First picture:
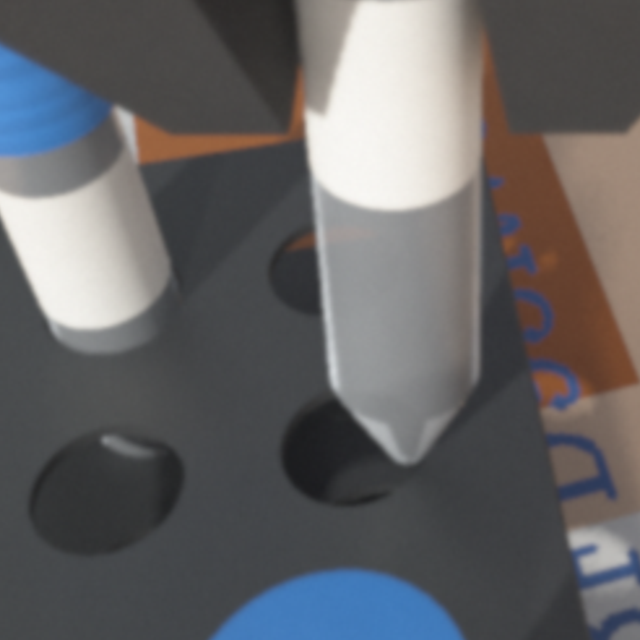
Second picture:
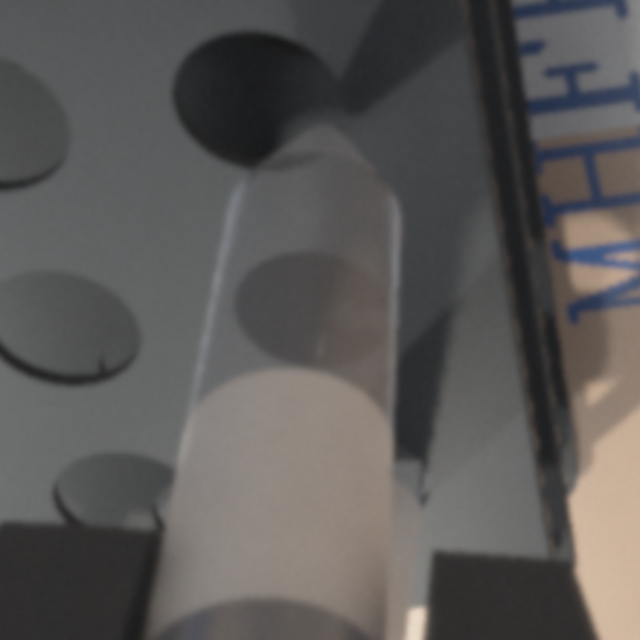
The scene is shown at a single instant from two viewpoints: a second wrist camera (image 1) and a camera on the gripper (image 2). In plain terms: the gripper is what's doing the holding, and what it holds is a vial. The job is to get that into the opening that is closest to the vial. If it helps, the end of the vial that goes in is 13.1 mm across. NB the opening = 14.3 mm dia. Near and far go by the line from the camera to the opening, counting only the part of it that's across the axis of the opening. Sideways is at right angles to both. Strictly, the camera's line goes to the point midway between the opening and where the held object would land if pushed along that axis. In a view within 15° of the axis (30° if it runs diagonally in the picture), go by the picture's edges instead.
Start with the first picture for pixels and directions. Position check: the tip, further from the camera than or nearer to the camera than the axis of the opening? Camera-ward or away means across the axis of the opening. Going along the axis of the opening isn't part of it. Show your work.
The first picture: tip at [408, 449], opening at [354, 442]
The second picture: tip at [324, 141], opening at [259, 103]
Let g be the gap along the axis, d the offset away from the first picture's camera, and s the offset to the right in the first picture
s ≈ 4.8 mm
In the first picture it looks -1.9 mm out along the axis: 0.59 g + 0.81 d - 0.02 s = -1.9
In the second picture it looks 1.5 mm out along the axis: 0.59 g - 0.71 d - 0.4 s = 1.5
Solving: g = 1.7 mm, d = -3.4 mm
So: Nearer

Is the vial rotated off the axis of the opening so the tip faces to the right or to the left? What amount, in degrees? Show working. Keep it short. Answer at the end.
Tip at [408, 449]
50 mm back along its center line: [390, 15]
If it were straight, that would be at [331, 41]
The difference has a component of 63.8 px to the right
At about 14.19 px/mm, that's 63.8 / 14.19 = 4.5 mm
Its tail end leans asin(4.5 / 50) = 5° that way, so its tip points to the left
So: 5° left

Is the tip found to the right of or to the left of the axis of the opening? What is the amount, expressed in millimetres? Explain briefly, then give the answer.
Tip at [408, 449], opening at [354, 442]
Gap along the axis ≈ 1.7 mm
Pushed straight in, it lands at [410, 459]
Its miss has a component of 51.1 px to the right
Scale that way ≈ 10.6 px/mm
Offset = 51.1 / 10.6 = 4.8 mm
So: 4.8 mm right

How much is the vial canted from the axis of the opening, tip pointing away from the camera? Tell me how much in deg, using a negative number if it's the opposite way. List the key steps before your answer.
If it were straight, the vial would be seen about 35° from end-on
It's seen about 38° from end-on
Its tail end leans 38 - 35 = 3° further from the camera, so its tip points nearer to the camera
So: -3
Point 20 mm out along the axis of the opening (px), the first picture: [323, 309]
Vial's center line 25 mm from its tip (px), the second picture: [302, 328]
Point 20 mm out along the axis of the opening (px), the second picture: [212, 255]
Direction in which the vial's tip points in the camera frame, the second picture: [-0.13, -0.53, 0.84]
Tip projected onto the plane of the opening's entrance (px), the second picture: [326, 129]

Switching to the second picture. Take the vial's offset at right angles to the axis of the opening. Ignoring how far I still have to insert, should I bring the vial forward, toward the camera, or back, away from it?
I should bring it forward.

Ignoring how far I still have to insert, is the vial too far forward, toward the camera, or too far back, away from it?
It's too far back.
